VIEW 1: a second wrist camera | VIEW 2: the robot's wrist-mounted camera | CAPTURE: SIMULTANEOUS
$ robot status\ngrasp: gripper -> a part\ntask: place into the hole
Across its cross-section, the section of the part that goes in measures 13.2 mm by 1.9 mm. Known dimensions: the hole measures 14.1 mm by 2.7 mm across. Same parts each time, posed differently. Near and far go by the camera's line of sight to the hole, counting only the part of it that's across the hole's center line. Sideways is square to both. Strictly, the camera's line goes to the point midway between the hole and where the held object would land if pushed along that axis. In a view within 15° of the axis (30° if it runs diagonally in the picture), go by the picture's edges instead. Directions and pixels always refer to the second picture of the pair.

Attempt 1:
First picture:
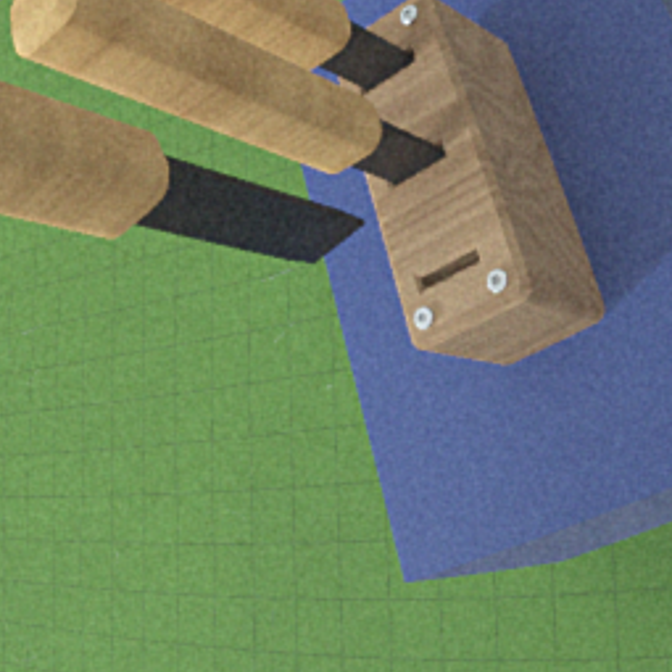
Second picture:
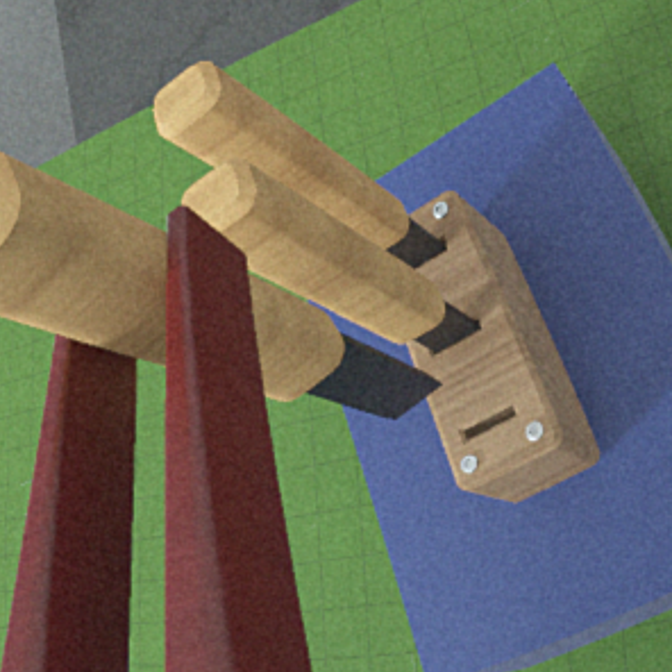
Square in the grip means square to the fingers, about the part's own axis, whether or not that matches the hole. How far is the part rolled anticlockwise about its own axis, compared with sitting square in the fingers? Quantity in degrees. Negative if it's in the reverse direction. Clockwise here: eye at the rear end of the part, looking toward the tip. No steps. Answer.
+10
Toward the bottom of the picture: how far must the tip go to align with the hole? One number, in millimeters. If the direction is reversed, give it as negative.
-1.7
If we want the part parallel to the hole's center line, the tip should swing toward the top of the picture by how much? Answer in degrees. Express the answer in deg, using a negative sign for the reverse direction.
0
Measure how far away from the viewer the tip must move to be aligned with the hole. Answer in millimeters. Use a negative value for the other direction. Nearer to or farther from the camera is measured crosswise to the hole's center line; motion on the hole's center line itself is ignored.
-4.4

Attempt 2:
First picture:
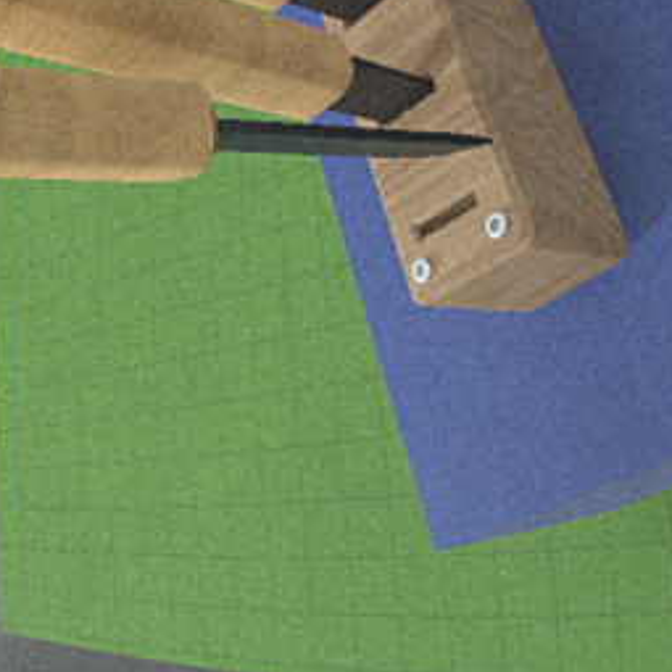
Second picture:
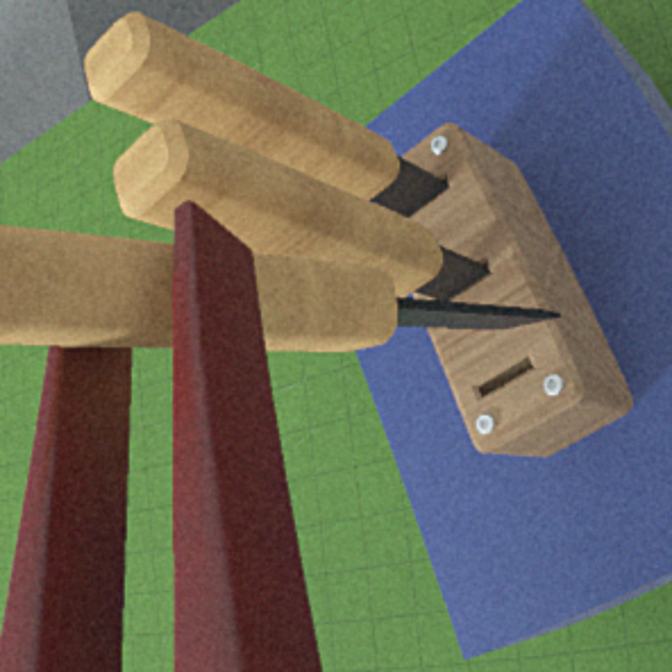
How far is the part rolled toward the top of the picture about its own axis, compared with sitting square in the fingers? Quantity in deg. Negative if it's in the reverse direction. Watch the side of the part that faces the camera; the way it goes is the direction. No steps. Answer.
-20
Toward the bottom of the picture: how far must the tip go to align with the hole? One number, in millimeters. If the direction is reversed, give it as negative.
+13.0
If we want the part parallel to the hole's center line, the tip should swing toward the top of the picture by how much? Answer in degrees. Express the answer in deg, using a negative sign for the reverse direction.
-8
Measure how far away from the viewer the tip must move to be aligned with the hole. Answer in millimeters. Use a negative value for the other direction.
+8.5

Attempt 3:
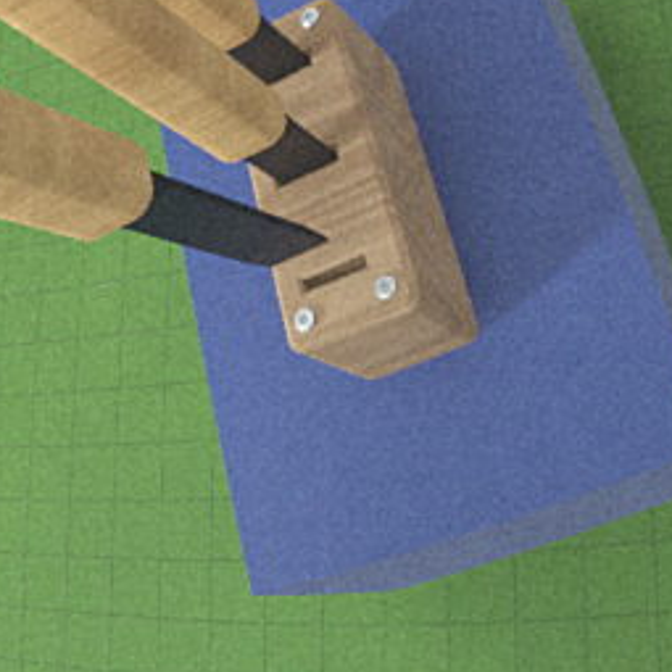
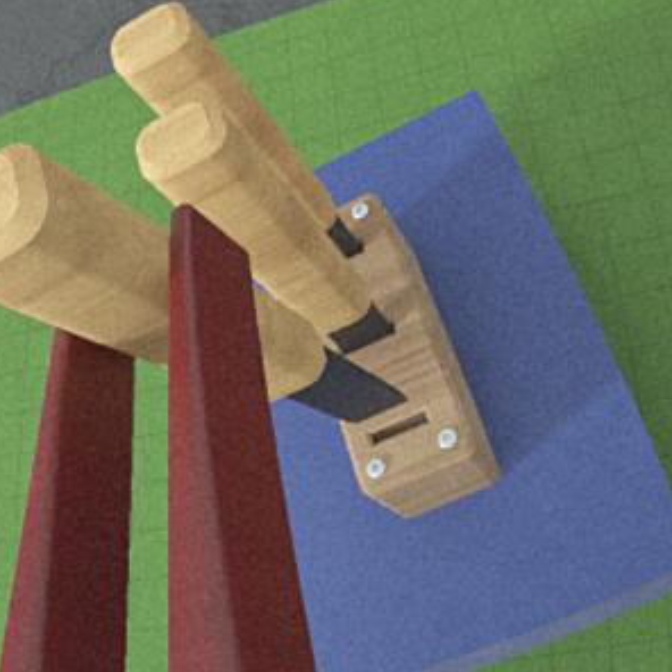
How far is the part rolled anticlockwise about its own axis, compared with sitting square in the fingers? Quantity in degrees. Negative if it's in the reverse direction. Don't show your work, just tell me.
-1
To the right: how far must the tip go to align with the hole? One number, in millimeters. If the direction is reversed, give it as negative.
-0.2
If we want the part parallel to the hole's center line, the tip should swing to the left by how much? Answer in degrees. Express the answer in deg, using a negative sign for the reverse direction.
+2
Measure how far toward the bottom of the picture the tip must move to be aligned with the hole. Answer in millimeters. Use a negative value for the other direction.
+0.2

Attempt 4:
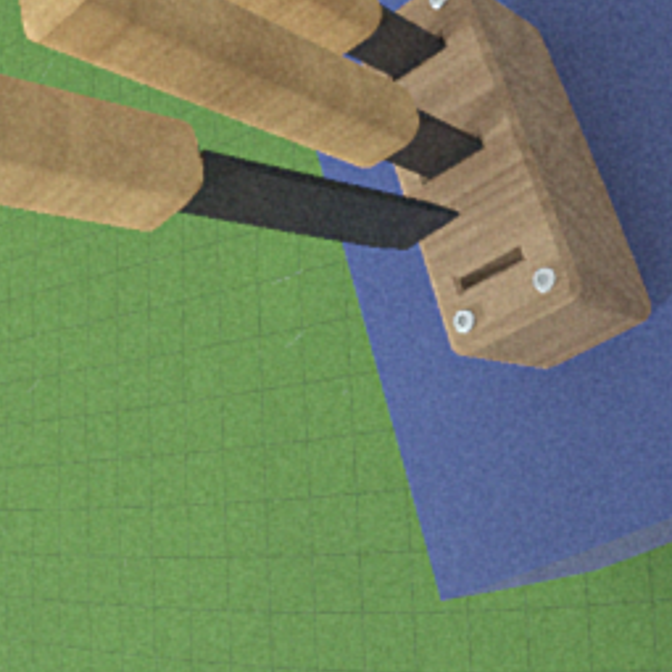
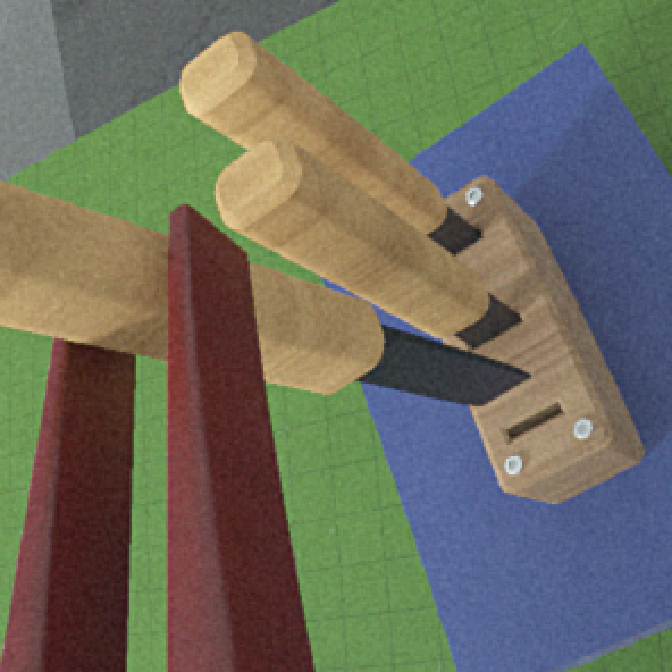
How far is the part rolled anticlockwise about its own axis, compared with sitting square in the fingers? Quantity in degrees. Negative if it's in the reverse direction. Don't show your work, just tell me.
0
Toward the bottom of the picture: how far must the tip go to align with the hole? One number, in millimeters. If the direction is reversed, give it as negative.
+3.3
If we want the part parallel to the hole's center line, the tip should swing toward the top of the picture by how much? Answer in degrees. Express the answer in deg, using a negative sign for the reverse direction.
-6
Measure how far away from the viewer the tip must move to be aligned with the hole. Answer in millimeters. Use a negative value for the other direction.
+0.1

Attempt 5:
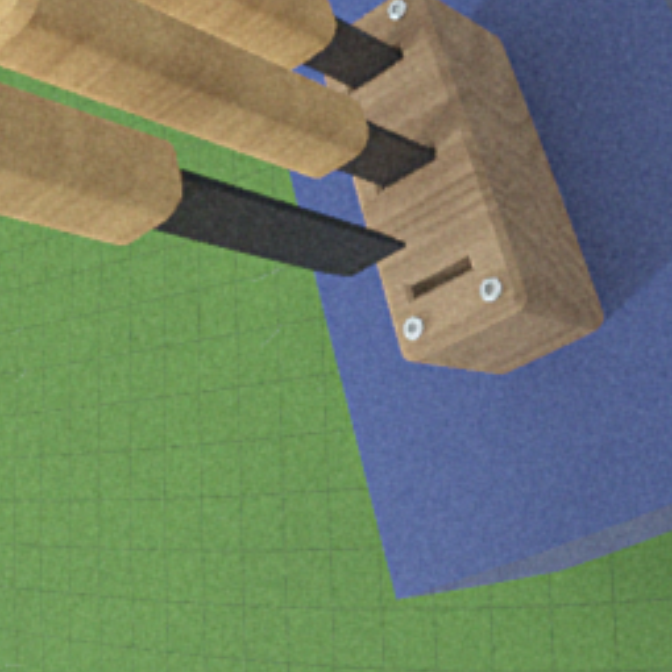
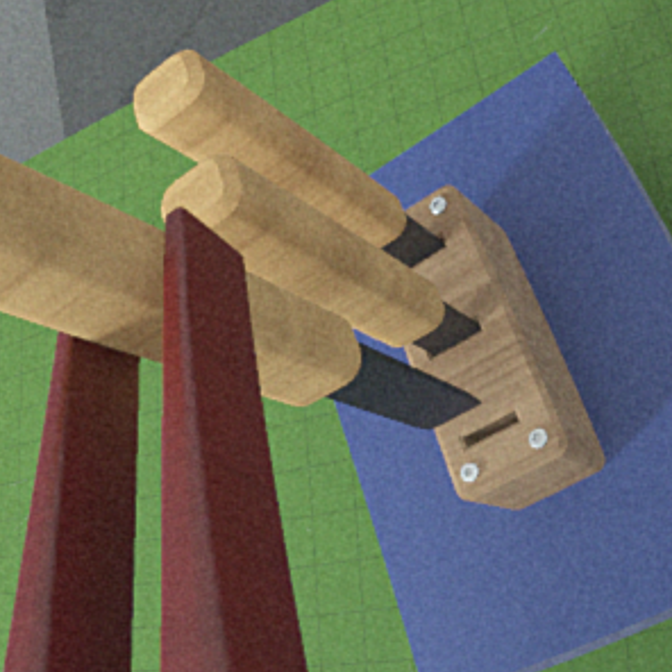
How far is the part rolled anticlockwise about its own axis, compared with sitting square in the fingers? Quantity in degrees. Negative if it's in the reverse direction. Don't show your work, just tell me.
0
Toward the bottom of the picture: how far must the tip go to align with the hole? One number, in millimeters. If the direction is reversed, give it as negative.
0.0
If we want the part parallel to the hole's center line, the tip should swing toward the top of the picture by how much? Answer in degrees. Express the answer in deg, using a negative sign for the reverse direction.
0
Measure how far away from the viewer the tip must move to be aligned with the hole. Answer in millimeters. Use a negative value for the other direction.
0.0
